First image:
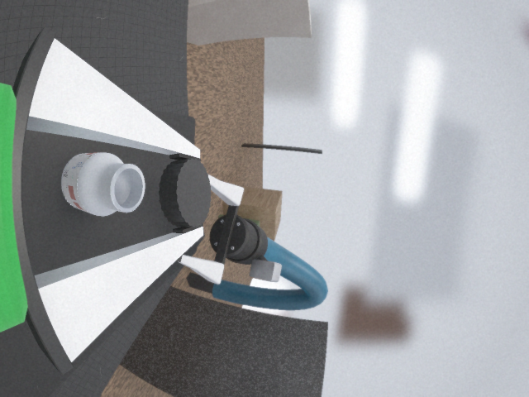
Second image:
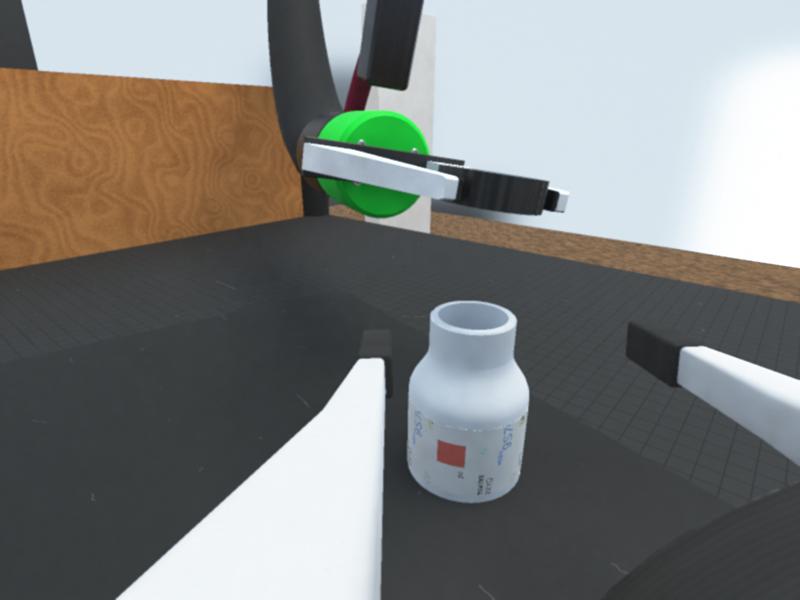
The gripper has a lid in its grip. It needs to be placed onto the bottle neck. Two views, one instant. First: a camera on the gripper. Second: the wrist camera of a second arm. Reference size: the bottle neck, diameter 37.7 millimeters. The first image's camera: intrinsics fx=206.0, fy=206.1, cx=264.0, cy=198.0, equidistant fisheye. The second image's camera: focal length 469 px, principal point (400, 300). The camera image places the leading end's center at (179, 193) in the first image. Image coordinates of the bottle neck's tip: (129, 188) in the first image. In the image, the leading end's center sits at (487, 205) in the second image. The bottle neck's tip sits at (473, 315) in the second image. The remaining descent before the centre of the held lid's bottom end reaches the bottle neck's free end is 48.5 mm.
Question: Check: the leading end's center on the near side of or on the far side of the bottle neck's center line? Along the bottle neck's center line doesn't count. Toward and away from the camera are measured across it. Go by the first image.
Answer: Far side

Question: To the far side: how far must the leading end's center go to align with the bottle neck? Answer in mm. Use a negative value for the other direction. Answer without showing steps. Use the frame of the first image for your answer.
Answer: -2.0

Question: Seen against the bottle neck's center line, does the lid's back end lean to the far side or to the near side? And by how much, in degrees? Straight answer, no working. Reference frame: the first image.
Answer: 1° to the near side

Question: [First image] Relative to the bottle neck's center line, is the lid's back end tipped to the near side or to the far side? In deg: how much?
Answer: 1° to the near side

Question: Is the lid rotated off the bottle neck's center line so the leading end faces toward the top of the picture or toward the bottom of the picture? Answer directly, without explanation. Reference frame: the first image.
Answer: Down
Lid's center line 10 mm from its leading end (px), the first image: (192, 192)
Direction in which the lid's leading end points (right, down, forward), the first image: [-0.98, 0.03, 0.20]
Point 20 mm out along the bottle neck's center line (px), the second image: (476, 272)
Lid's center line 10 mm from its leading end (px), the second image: (492, 179)
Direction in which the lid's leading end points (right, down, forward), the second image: [-0.15, 0.94, 0.30]
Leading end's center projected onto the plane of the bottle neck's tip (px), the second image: (478, 316)
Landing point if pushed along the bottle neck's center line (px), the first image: (131, 186)
